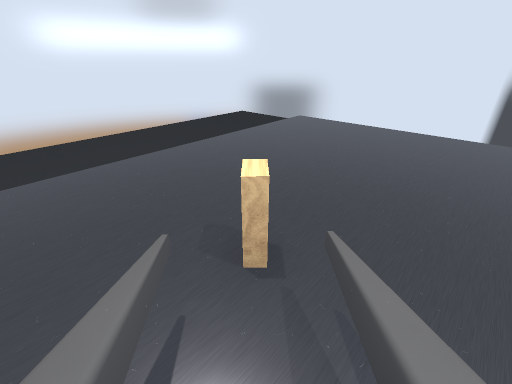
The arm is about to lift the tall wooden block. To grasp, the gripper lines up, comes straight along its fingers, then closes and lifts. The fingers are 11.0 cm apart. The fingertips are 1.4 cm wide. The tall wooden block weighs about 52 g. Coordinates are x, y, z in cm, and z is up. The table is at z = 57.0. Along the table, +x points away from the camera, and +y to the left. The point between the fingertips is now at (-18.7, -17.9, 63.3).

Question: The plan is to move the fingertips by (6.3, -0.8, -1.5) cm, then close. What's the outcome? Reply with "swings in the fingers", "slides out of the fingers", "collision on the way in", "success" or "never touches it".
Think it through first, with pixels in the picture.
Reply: Open fingertips: (200, 213) and (316, 211)
Their height above the table: 4.7 cm
Way in: clear.
The fingers overlap it by 2.4 cm from their tips.
Width at the pads: 2.2 cm
Once gripped, the pads press on it head-on.
Weight: about 52 g
Center of mass: (255, 213)
The pads can hold that.
Answer: success
